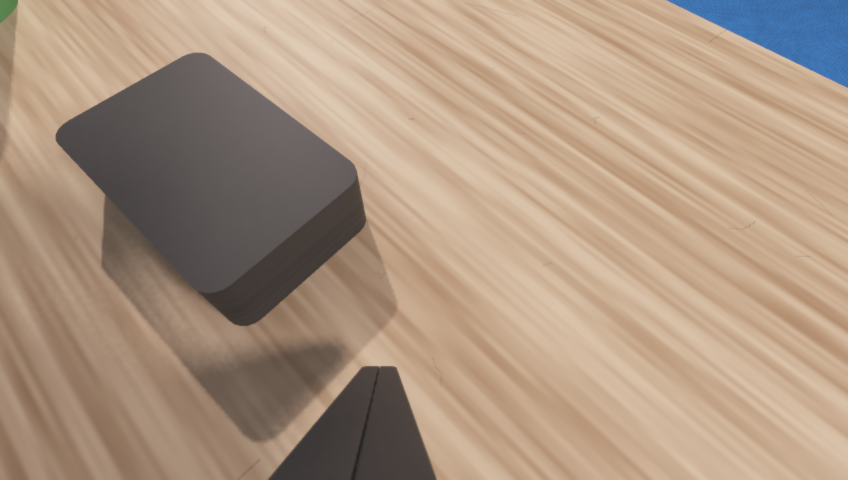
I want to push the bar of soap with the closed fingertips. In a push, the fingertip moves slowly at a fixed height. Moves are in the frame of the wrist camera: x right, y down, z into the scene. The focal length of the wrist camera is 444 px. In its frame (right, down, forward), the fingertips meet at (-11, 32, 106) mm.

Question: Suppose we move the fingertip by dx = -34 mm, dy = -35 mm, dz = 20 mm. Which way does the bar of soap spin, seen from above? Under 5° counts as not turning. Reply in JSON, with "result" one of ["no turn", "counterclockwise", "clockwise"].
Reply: {"result": "no turn"}

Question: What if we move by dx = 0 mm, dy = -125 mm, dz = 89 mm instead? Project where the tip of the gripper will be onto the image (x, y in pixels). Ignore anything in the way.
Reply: (400, 28)

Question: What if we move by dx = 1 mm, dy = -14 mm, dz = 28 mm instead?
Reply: (393, 299)

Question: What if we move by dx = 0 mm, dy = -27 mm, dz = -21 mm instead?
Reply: (368, 265)

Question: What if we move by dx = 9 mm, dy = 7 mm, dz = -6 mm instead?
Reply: (418, 411)
